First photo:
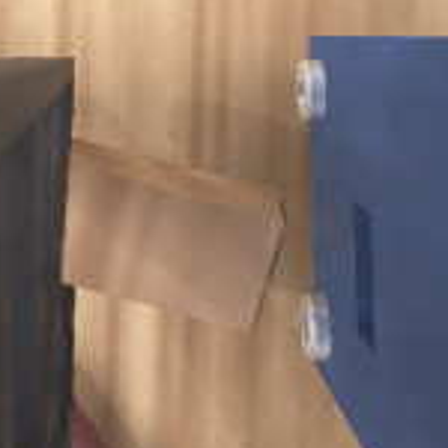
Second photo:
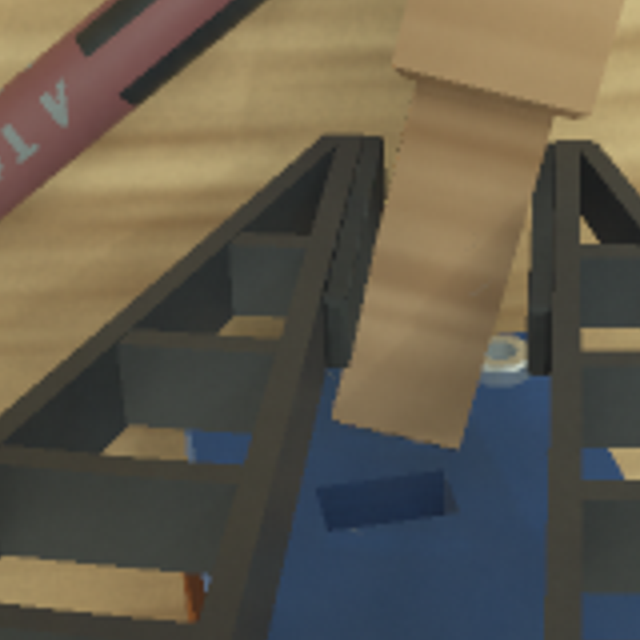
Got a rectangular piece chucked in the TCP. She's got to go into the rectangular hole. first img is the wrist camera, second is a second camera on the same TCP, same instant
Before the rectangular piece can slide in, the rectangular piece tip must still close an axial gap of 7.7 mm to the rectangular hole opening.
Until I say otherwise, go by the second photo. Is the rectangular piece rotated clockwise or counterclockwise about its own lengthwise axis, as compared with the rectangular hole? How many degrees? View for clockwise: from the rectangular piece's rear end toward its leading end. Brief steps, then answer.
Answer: Across its leading end, its midline runs from (339, 407) to (453, 434)
Matched to the rectangular hole, that would run from (340, 416) to (452, 425)
So it's rolled about 17° clockwise
Final answer: 17° clockwise
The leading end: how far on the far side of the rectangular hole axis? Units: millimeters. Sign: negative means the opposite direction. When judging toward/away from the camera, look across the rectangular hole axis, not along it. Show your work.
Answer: The second photo: leading end at (396, 421), rectangular hole at (386, 500)
The first photo: leading end at (269, 261), rectangular hole at (363, 275)
Let g be the gap along the axis, d the offset away from the second photo's camera, and s the offset to the right in the second photo
s ≈ 1.0 mm
In the second photo it looks 6.3 mm out along the axis: 0.79 g + 0.61 d = 6.3
In the first photo it looks 7.5 mm out along the axis: 0.97 g + 0.2 d - 0.09 s = 7.5
Solving: g = 7.8 mm, d = 0.3 mm
Final answer: 0.3
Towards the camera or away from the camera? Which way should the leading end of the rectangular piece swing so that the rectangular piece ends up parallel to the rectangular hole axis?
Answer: Away
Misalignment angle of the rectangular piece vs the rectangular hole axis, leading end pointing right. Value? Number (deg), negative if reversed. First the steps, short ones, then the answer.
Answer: Leading end at (396, 421)
30 mm back along its center line: (489, 78)
If it were straight, that would be at (388, 75)
The difference has a component of 101.8 px right
At about 13.93 px/mm, that's 101.8 / 13.93 = 7.3 mm
Its rear end leans asin(7.3 / 30) = 14° that way, so its leading end points left
Final answer: -14
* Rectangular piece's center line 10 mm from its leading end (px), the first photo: (151, 230)
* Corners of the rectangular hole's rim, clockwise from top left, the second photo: (314, 487), (443, 470), (460, 512), (327, 531)
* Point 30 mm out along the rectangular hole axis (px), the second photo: (376, 173)
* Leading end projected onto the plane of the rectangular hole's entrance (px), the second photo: (399, 497)
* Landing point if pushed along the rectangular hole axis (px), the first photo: (363, 261)
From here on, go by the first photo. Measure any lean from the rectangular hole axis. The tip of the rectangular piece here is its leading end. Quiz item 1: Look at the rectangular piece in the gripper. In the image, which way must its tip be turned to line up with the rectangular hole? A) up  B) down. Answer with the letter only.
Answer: A
